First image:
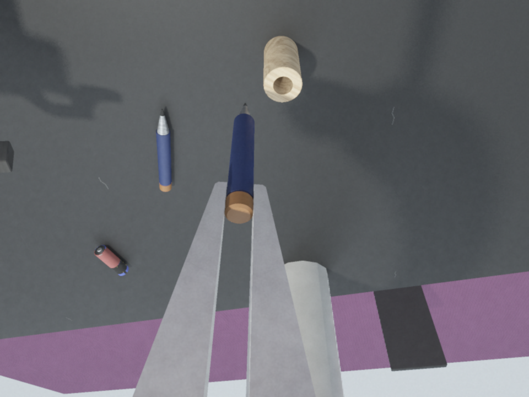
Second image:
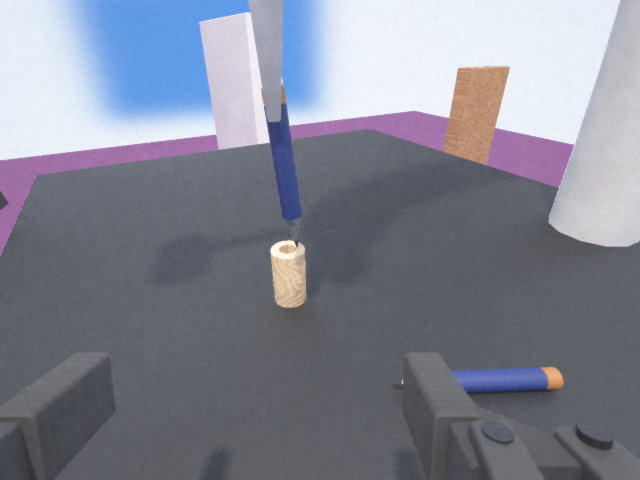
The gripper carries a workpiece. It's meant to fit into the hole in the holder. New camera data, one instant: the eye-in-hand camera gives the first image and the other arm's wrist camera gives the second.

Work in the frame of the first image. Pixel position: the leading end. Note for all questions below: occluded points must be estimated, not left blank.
(245, 103)

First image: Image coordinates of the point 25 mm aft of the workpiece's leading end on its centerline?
(243, 127)

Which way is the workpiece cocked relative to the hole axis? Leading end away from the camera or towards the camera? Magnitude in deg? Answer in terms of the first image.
5 degrees away

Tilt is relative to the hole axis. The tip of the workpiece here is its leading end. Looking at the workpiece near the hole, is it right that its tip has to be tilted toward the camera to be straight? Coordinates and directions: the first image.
Yes

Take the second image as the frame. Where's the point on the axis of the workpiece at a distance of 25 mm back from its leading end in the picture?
(291, 208)

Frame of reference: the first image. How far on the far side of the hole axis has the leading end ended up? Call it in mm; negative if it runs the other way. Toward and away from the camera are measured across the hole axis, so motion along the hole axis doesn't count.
3

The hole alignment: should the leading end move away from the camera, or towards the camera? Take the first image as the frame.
towards

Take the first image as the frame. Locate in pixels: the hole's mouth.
(282, 85)

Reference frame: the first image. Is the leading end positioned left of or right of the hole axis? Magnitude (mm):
22 mm left

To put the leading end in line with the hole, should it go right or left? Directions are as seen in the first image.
right

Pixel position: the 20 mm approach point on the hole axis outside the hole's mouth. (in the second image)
(286, 222)

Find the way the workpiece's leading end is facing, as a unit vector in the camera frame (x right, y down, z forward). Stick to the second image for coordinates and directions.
[0.10, 0.86, 0.51]

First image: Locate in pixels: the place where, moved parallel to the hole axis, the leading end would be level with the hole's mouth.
(246, 90)

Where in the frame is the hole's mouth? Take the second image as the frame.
(287, 249)

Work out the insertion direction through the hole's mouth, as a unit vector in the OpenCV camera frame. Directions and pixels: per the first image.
[0.00, -0.75, 0.66]

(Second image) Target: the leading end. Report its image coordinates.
(297, 247)

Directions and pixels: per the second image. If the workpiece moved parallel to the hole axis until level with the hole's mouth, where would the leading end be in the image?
(298, 266)

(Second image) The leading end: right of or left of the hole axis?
right

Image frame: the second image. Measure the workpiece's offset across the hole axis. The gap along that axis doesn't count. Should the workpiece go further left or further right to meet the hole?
left
